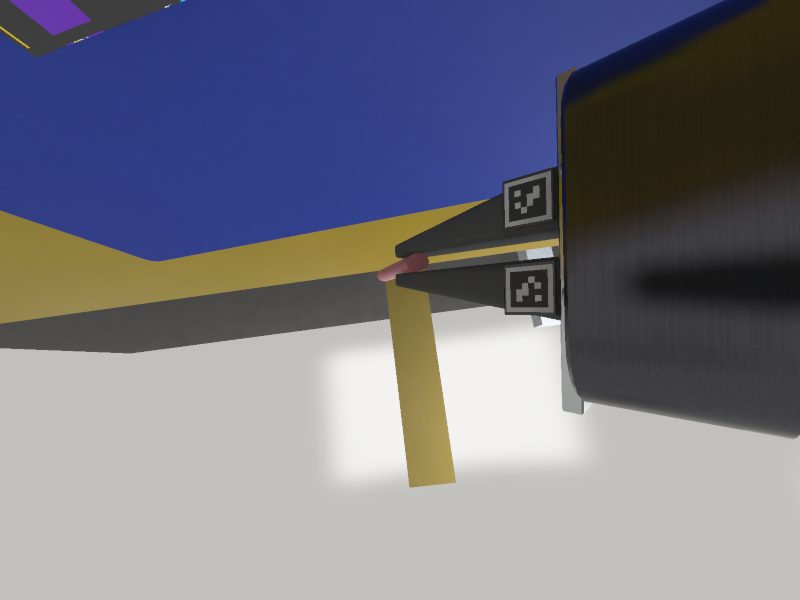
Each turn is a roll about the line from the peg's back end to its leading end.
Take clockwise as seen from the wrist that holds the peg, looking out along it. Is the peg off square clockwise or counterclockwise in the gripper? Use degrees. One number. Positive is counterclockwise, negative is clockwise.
10
